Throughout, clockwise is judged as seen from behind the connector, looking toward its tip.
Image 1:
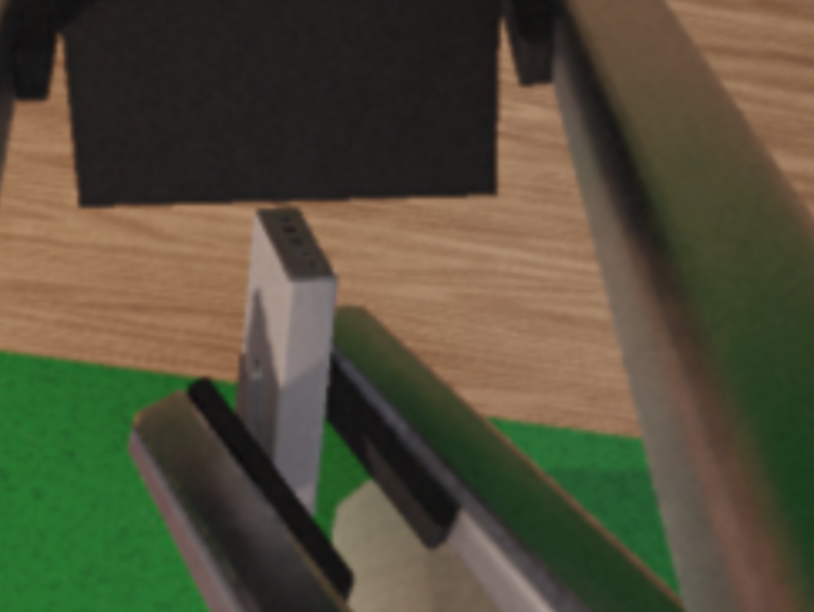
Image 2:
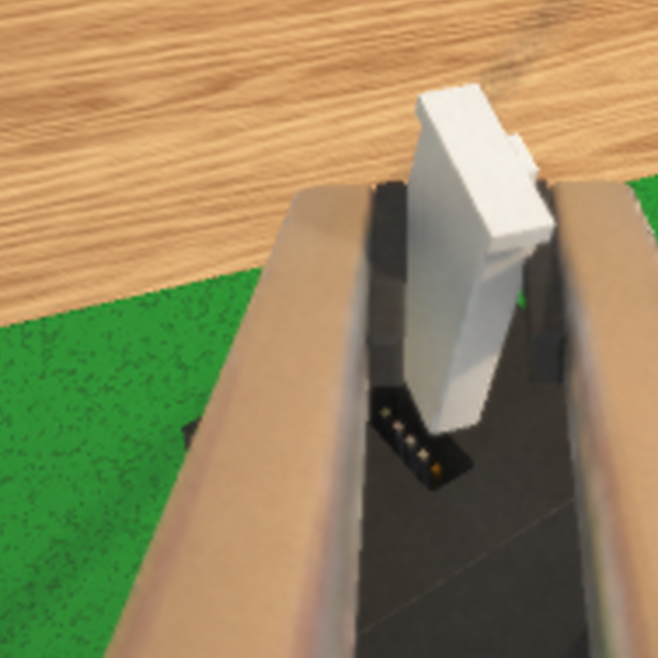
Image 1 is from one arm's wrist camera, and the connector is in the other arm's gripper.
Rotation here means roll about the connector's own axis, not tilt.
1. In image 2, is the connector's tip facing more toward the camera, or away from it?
Away

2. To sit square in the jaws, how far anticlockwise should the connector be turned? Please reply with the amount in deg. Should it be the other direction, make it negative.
-22
